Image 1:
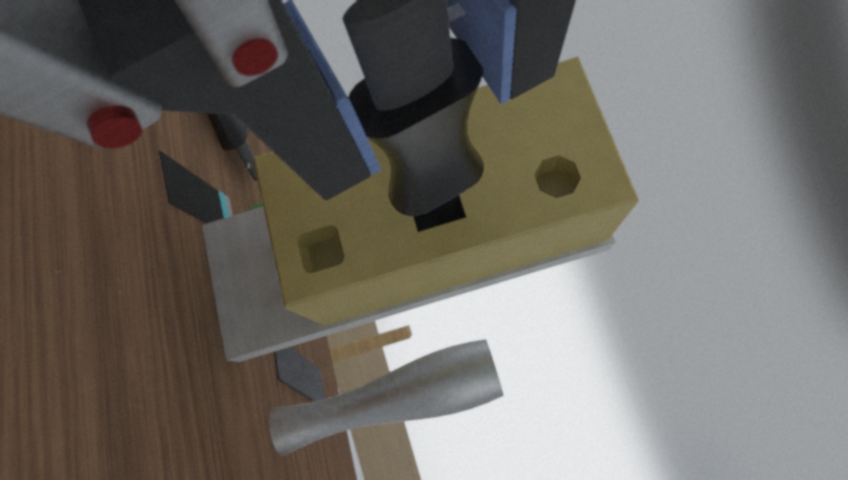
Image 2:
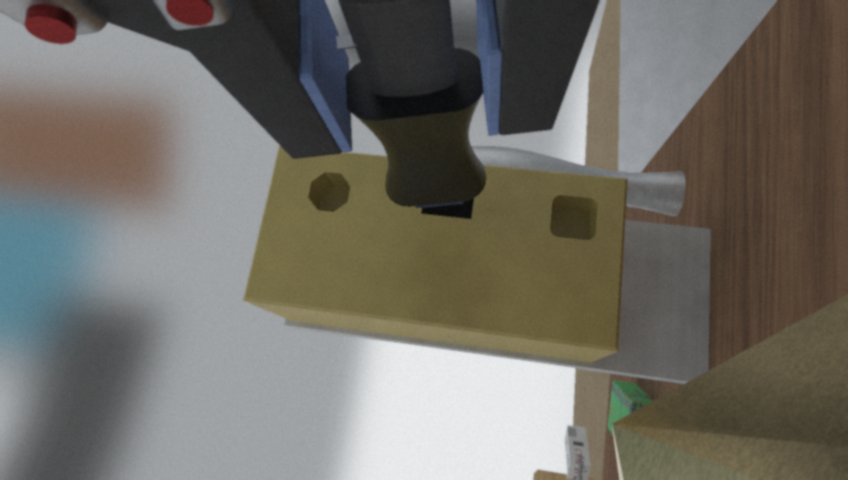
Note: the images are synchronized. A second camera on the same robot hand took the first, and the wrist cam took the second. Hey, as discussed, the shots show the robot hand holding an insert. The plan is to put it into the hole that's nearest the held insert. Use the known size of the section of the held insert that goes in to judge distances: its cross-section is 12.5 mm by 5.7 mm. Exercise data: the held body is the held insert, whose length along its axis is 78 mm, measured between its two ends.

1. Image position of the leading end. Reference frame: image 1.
(439, 194)
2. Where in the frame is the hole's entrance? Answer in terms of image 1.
(438, 212)
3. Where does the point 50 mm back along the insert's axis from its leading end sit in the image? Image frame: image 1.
(417, 100)
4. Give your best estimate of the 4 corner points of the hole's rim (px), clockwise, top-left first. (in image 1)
(410, 208), (459, 193), (466, 217), (417, 232)
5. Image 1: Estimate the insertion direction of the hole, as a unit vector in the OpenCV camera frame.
[0.10, 0.26, 0.96]
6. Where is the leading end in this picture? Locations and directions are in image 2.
(438, 196)
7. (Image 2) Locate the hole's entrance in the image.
(447, 204)
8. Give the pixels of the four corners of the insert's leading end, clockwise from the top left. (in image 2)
(415, 189), (460, 184), (462, 203), (417, 208)
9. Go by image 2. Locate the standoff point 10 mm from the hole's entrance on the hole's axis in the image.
(445, 191)
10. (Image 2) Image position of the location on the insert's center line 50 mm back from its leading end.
(416, 98)
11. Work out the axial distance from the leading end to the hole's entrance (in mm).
9.8 mm
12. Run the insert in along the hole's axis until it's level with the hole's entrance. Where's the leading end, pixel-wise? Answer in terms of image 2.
(441, 208)
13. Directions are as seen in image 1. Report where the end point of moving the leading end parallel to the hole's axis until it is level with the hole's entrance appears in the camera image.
(442, 206)
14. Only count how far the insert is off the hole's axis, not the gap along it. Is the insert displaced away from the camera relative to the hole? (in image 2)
No
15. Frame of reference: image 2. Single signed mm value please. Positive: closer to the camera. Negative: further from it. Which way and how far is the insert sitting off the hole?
0.9
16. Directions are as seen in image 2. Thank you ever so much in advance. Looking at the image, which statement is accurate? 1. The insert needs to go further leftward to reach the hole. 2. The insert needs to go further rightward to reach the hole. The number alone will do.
2
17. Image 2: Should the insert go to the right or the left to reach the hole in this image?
The right
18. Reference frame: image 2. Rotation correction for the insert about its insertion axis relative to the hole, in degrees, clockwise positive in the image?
+13
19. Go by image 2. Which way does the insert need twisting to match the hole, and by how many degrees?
Clockwise, 13°
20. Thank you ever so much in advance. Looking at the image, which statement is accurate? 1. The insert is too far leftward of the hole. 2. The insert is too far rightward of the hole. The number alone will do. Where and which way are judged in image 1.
2
